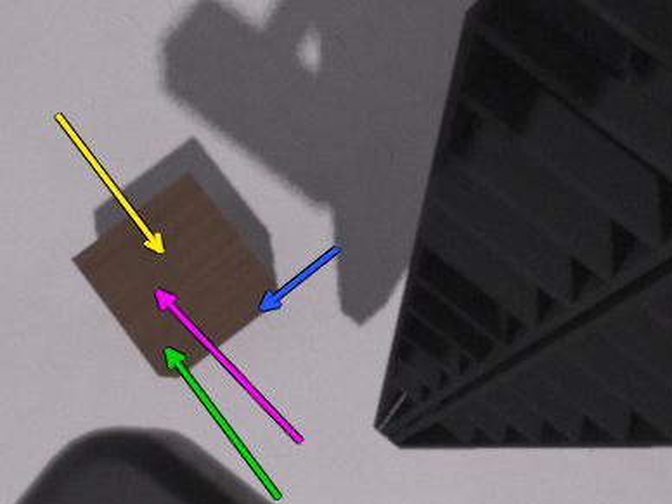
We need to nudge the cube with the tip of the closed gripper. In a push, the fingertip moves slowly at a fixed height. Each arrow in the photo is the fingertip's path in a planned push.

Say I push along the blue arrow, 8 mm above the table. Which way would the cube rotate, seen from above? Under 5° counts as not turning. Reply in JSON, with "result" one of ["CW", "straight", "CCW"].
{"result": "CW"}

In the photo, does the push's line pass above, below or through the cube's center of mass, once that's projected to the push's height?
Below it

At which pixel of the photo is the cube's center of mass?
(183, 281)

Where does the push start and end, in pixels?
From (336, 249) to (263, 307)
